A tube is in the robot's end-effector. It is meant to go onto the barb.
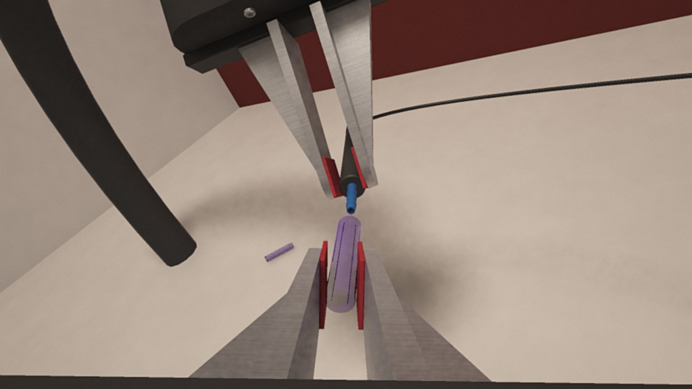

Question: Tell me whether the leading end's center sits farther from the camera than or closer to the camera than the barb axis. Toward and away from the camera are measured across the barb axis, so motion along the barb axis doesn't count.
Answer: farther
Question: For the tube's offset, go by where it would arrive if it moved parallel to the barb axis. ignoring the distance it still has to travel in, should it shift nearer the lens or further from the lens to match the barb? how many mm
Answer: nearer the lens, 1.8 mm
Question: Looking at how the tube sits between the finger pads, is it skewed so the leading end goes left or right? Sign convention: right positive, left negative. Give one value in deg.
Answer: 4
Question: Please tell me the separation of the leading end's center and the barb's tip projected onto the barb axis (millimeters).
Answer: 8.4 mm
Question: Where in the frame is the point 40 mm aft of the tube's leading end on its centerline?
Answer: (340,298)
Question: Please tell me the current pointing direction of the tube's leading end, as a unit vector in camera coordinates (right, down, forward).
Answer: [0.08, -0.45, 0.89]
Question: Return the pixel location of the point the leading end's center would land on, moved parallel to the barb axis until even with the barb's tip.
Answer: (350,214)
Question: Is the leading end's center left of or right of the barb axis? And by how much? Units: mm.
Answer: left, 0.1 mm
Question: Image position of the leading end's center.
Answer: (349,225)
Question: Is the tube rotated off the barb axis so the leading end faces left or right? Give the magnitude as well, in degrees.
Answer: right, 2 degrees
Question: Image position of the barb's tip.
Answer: (350,210)
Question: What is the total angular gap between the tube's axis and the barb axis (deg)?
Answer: 2 degrees
